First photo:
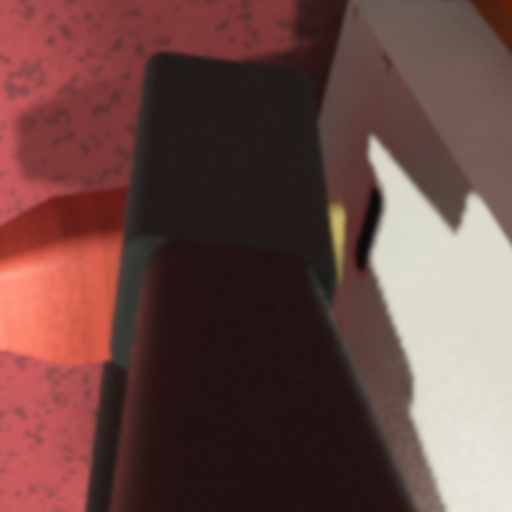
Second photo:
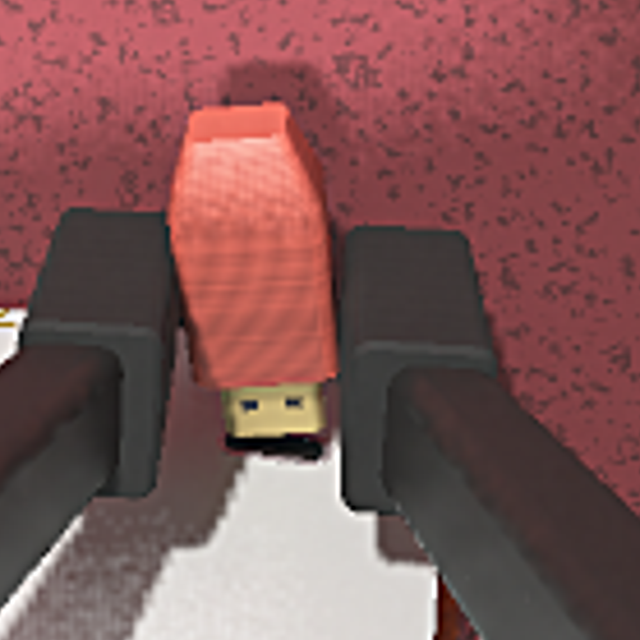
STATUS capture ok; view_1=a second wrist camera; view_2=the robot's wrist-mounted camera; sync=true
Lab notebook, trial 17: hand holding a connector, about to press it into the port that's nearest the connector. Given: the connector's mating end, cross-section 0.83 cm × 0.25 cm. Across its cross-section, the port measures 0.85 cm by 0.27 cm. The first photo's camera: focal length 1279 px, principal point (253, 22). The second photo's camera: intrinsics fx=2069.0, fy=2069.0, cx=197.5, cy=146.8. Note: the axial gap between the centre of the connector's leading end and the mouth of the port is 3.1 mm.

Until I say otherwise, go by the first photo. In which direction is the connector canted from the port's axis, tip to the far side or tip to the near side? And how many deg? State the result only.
7.1 degrees to the near side
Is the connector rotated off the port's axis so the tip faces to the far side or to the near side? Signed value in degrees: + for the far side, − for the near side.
-7.1
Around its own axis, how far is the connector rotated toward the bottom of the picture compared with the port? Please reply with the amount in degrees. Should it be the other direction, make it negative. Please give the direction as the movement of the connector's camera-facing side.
-4.7
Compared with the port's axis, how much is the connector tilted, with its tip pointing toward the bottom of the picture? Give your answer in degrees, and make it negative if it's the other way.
-5.8
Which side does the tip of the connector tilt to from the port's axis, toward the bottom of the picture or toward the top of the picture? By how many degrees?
5.8 degrees up
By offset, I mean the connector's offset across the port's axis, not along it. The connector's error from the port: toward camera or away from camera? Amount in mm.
Toward camera, 1.1 mm.
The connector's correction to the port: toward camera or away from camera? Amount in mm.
Away from camera, 1.1 mm.
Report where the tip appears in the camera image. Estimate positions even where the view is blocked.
(340, 240)
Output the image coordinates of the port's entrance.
(369, 229)
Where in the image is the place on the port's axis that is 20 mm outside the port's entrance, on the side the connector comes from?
(135, 237)
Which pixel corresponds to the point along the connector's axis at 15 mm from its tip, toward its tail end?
(159, 266)
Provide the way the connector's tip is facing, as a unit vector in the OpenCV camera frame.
[0.97, -0.10, 0.22]
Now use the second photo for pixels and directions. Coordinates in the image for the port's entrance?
(274, 445)
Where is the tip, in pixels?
(276, 427)
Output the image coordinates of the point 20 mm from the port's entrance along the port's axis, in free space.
(288, 249)
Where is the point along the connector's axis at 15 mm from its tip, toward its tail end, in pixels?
(256, 275)
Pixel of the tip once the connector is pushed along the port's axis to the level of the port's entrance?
(274, 456)
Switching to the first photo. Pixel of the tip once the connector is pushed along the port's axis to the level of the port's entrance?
(374, 238)
